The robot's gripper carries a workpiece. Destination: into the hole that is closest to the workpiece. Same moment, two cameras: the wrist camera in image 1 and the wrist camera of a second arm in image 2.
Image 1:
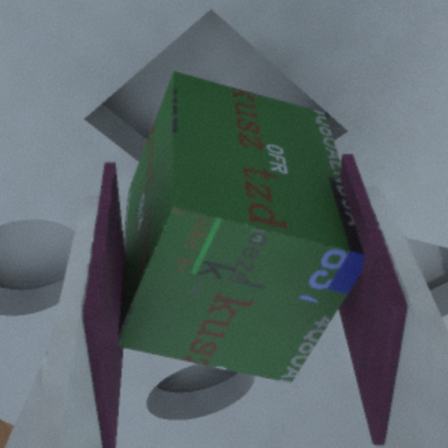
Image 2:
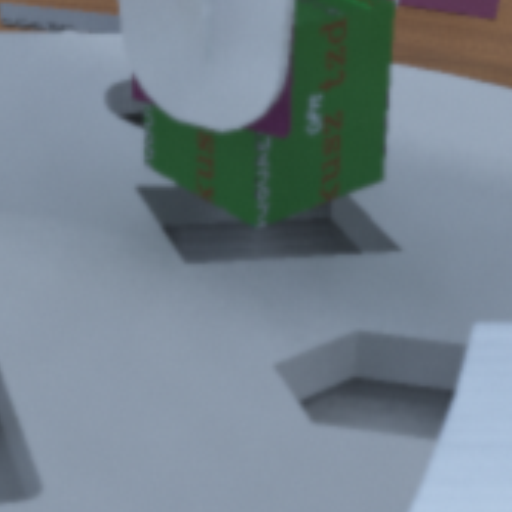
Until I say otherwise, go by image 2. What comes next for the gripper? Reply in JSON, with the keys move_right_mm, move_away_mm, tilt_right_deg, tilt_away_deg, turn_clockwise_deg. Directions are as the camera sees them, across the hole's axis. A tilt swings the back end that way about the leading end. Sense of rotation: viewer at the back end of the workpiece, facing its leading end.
{"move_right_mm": 0.3, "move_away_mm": 2.1, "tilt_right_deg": 1, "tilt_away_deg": 7, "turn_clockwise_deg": 25}

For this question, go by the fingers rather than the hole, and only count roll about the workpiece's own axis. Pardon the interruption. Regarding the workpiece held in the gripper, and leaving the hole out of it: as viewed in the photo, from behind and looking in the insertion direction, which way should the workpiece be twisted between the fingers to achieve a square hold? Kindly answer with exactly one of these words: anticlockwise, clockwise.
anticlockwise

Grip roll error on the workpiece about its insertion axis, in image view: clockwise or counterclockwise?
clockwise

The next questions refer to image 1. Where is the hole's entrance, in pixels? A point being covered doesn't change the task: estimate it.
(212, 125)

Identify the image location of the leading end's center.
(222, 153)

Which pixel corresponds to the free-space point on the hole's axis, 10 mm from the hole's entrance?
(207, 168)

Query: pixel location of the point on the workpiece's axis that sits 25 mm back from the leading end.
(236, 292)

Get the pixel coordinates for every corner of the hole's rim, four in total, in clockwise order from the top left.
(83, 119), (211, 8), (348, 131), (214, 220)

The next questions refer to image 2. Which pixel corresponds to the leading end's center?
(265, 173)

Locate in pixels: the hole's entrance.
(265, 218)

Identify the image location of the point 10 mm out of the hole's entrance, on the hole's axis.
(269, 150)

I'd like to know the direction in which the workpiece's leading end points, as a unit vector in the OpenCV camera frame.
[-0.12, 0.87, 0.48]

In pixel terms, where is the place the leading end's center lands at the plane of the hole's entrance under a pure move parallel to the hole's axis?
(262, 223)

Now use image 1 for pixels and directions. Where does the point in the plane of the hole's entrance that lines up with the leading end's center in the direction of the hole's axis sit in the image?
(225, 122)

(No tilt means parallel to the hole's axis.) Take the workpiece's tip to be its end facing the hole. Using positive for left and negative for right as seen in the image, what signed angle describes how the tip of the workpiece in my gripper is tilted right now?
7°

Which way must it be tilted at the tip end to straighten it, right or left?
right
